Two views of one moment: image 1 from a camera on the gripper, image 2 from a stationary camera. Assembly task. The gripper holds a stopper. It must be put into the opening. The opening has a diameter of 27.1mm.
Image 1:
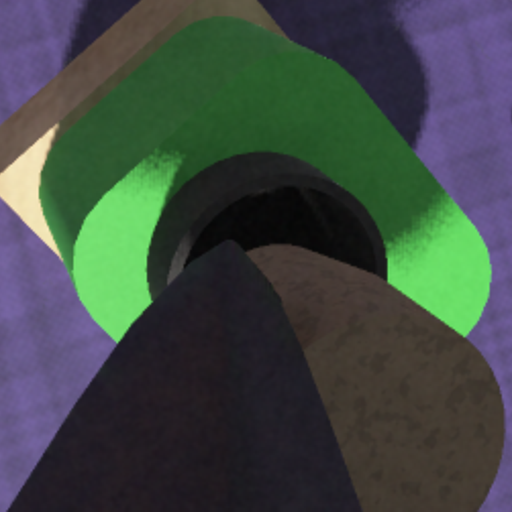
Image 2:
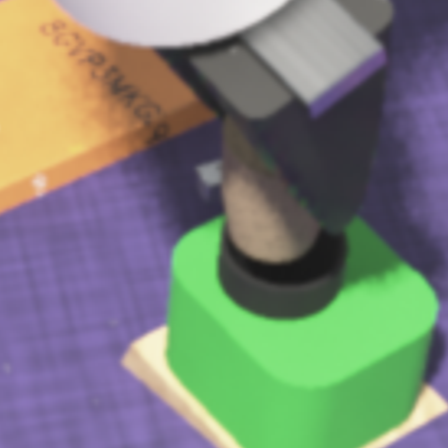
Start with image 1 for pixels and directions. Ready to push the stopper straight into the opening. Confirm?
Not yet. Shift the stopper 3 mm to the right and 2 mm toward the top of the picture. Then slide it straight in.

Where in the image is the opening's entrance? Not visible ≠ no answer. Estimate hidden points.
x=280, y=287

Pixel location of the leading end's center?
x=271, y=322

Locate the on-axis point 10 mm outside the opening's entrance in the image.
x=308, y=318

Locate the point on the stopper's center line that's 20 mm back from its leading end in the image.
x=334, y=398

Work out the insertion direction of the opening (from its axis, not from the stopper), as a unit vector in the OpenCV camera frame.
[-0.28, -0.14, 0.95]

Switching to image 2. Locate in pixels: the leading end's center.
x=272, y=228

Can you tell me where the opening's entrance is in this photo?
x=284, y=242

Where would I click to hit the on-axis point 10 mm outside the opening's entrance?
x=288, y=213

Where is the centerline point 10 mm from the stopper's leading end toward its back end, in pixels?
x=276, y=198

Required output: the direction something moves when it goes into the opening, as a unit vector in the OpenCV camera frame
[-0.10, 0.65, 0.75]

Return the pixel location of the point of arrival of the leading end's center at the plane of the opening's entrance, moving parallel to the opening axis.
x=269, y=246

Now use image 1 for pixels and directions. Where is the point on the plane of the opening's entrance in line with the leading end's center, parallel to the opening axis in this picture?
x=255, y=302
